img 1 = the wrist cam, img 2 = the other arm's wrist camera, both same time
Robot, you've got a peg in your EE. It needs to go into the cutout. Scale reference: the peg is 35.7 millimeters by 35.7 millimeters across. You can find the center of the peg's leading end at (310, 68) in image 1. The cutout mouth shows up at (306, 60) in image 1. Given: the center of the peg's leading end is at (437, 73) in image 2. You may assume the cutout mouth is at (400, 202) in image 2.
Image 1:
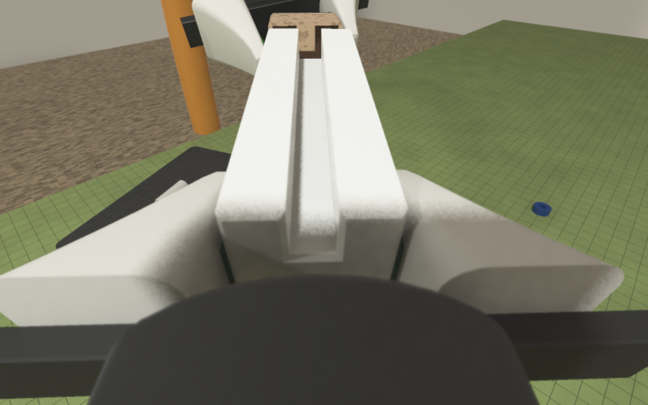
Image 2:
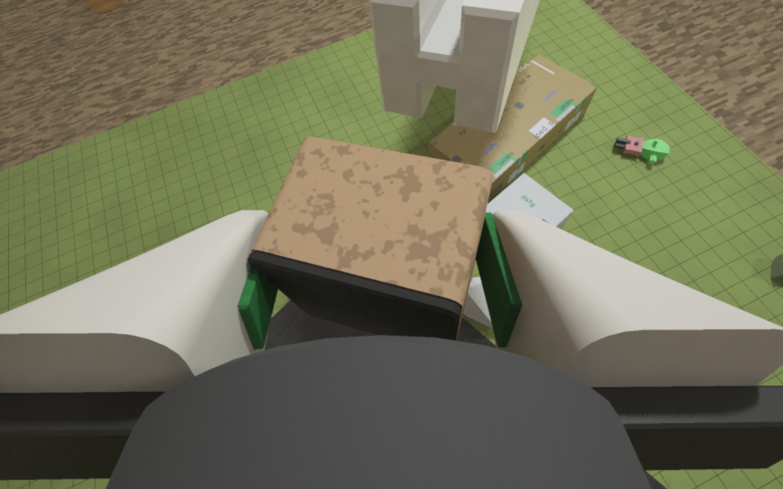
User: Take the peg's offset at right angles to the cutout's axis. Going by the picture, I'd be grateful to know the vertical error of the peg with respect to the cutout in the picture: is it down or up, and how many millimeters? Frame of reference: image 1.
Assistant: Up, 6.0 mm

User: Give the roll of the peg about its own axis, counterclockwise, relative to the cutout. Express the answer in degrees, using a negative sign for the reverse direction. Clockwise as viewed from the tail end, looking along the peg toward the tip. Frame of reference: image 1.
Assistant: 0

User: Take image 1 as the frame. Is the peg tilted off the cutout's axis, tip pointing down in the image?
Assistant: No

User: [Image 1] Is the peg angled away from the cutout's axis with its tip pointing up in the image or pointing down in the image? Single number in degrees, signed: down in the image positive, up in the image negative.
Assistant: -5
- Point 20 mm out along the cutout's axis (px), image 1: (308, 71)
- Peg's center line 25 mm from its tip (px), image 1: (310, 91)
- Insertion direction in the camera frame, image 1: [-0.09, -0.61, 0.78]
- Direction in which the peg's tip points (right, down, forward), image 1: [-0.04, -0.68, 0.73]
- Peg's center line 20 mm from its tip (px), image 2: (458, 28)
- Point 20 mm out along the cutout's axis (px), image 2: (422, 138)
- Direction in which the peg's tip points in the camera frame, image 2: [-0.35, 0.83, -0.43]
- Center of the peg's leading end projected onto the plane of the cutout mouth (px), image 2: (397, 189)
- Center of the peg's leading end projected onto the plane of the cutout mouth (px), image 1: (306, 49)

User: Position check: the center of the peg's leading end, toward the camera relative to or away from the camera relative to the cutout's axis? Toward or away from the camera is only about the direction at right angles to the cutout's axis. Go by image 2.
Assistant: Toward

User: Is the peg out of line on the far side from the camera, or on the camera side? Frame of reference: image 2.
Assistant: On the camera side, 5.7 mm.

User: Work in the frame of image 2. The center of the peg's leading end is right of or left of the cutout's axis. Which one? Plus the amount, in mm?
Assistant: Left, 1.7 mm

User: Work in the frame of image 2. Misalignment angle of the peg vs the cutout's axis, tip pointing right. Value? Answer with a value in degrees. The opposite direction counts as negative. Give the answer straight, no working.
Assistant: -4

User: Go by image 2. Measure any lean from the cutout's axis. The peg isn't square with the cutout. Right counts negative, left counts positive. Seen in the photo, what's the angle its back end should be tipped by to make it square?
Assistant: 4°
